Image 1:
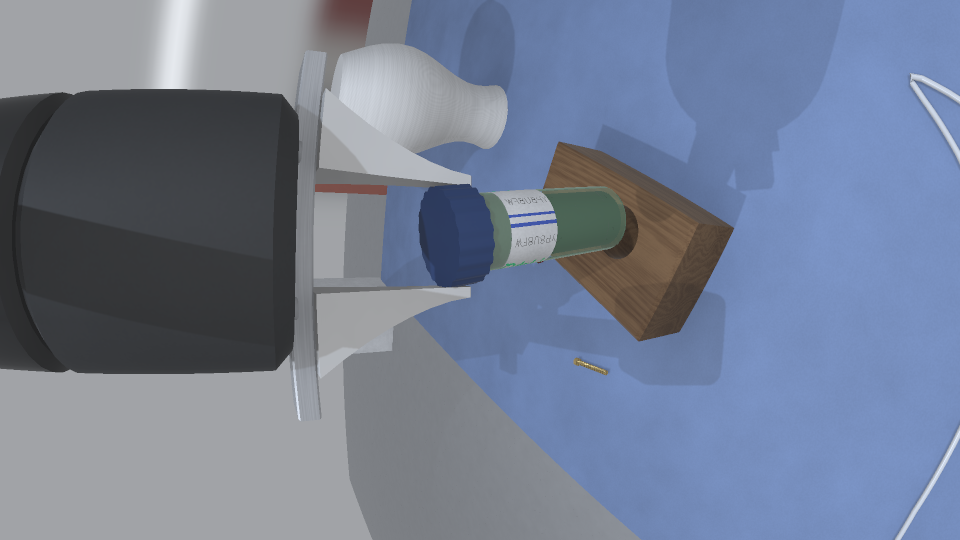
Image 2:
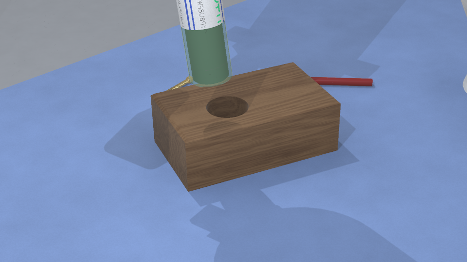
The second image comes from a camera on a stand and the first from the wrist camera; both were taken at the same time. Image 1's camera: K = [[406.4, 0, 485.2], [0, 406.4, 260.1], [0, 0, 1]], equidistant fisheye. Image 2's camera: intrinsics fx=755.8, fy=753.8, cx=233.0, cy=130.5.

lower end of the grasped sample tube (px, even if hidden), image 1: (604,217)
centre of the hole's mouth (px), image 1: (617,231)
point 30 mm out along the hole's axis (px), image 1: (566,228)
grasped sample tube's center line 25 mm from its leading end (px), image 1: (551,223)
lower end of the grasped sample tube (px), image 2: (211,78)
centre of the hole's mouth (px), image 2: (227,106)
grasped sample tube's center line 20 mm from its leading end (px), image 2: (205,43)
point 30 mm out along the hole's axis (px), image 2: (226,59)
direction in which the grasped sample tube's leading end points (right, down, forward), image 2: [0.13, 0.88, 0.46]
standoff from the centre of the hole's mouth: 2.7 cm
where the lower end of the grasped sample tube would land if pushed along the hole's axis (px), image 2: (212,122)
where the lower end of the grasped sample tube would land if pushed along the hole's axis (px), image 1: (649,222)
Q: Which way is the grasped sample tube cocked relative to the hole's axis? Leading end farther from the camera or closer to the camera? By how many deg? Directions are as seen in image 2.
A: 5° closer
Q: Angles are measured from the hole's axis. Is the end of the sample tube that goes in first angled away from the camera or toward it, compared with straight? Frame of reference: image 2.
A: toward
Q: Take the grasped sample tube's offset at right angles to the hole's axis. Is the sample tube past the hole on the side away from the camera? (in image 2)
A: No
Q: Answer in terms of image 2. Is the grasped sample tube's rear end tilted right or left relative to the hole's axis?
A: left
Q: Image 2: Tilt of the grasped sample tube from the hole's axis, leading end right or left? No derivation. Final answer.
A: right
